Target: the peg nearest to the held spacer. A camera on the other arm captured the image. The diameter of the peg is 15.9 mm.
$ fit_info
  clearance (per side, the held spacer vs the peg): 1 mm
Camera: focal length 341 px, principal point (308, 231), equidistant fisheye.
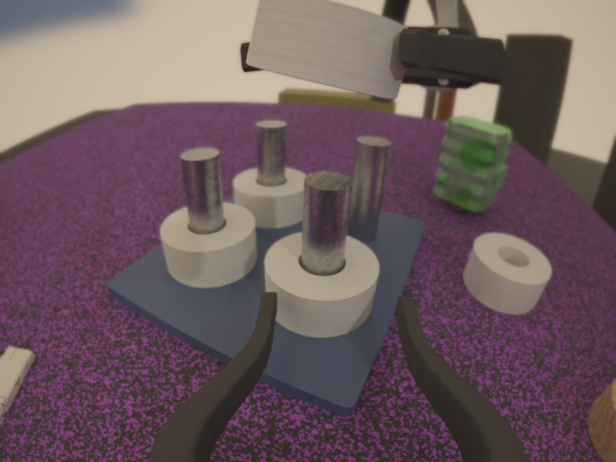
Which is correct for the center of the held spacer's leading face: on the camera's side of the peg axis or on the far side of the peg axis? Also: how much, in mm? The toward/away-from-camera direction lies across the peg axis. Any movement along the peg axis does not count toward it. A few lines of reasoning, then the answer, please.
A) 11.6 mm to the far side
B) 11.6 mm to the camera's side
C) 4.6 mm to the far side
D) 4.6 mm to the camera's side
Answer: Leading end at (322, 77), peg at (328, 180)
Gap along the axis ≈ 33.5 mm
Pushed straight on, it lands at (316, 185)
Its miss has a component of 5.7 px towards the camera
Scale that way ≈ 1.24 px/mm
Offset = 5.7 / 1.24 = 4.6 mm
So: D
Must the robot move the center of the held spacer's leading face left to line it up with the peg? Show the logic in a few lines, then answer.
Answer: Leading end at (322, 77), peg at (328, 180)
Gap along the axis ≈ 33.5 mm
Pushed straight on, it lands at (316, 185)
Its miss has a component of 12.0 px left
Scale that way ≈ 3.13 px/mm
Offset = 12.0 / 3.13 = 3.8 mm
So: no
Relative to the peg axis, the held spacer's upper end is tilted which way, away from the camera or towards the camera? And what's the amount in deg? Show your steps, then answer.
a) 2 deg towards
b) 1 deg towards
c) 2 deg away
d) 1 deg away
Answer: If it were straight, the held spacer would be seen about 84° from end-on
It's seen about 86° from end-on
Its upper end leans 86 - 84 = 2° away from the camera, so its leading end points towards the camera
So: c
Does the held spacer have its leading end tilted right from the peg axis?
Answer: no
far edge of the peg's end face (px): (328, 171)
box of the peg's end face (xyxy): [304, 171, 352, 190]
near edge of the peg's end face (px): (328, 190)
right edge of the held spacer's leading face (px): (395, 97)
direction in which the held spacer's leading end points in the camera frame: [-0.22, 0.84, 0.49]
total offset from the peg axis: 6.0 mm
